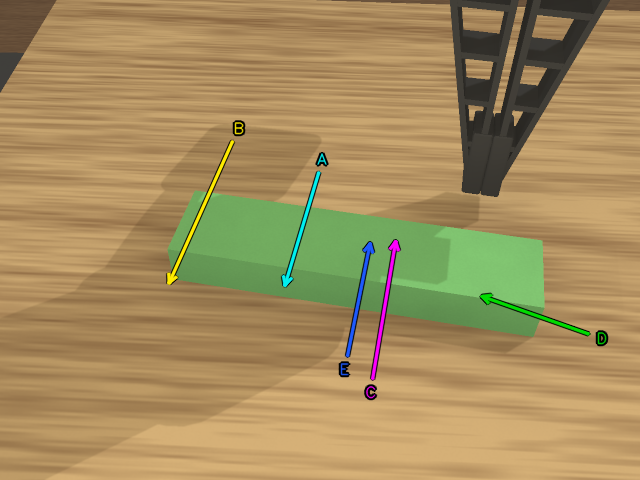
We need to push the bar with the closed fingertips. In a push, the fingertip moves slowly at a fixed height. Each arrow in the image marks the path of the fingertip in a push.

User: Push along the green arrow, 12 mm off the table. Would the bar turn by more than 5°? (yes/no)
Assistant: no
